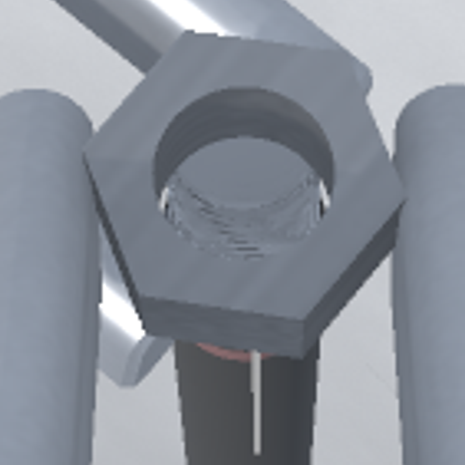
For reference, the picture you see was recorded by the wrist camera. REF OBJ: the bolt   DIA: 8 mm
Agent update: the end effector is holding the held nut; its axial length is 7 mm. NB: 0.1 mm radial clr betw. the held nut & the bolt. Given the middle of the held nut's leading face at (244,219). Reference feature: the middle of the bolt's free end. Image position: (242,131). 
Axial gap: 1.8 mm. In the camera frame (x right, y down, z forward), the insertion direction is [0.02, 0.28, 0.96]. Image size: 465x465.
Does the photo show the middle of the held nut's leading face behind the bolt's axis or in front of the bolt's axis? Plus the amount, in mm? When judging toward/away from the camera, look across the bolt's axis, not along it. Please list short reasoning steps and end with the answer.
Leading end at (244,219), bolt at (242,131)
Gap along the axis ≈ 1.8 mm
Pushed straight on, it lands at (244,230)
Its miss has a component of 98.5 px toward the viewer
Scale that way ≈ 19.79 px/mm
Offset = 98.5 / 19.79 = 5.0 mm
=> In front, 5.0 mm
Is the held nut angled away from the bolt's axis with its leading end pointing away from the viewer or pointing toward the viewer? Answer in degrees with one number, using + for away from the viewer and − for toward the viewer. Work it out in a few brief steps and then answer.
If it were straight, the held nut would be seen about 17° from end-on
It's seen about 18° from end-on
Its rear end leans 18 - 17 = 1° away from the viewer, so its leading end points toward the viewer
=> -1
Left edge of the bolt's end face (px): (163,133)
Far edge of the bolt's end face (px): (241,57)
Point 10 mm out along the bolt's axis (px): (241,58)
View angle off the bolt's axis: 19°
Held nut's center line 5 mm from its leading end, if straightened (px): (244,186)
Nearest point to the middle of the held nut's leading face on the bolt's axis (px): (242,119)
